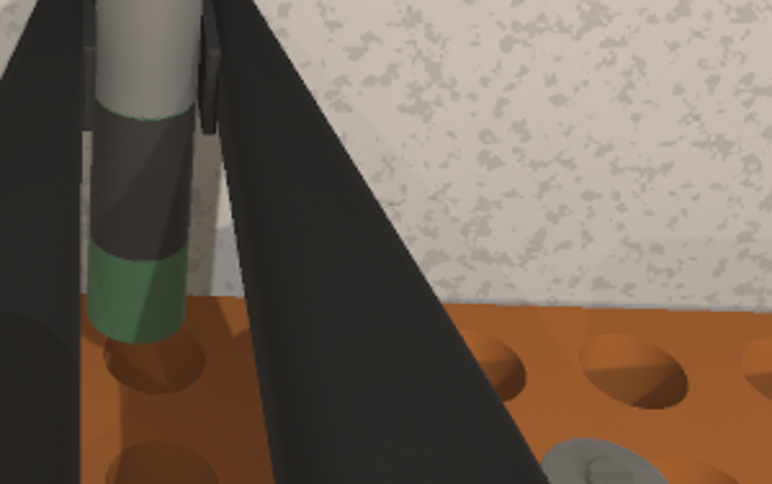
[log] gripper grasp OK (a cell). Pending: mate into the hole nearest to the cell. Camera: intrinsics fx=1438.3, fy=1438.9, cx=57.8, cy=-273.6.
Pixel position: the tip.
(135, 312)
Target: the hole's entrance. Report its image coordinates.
(154, 355)
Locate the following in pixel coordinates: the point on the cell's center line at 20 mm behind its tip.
(142, 147)
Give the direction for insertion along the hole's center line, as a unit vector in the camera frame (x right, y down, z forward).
[-0.02, 0.95, 0.31]
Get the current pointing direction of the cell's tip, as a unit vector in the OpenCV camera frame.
[-0.02, 0.96, 0.28]
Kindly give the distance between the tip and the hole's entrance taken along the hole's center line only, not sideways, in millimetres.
5
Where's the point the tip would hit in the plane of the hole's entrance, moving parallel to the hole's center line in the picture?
(133, 351)
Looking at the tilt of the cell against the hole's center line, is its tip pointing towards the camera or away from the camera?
Towards
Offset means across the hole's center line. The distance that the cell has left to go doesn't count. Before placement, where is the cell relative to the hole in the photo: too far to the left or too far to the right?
It's too far to the left.
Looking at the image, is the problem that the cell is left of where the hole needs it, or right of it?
It's left of it.
